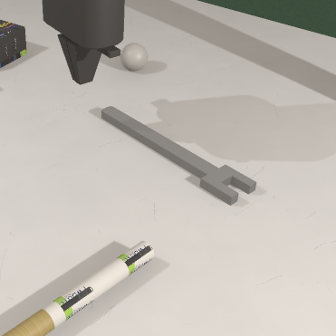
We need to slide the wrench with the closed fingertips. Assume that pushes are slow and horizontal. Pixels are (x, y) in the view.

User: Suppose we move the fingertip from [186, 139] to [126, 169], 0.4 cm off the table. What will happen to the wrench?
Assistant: It slides, and turns counterclockwise by about 35° (seen from above).
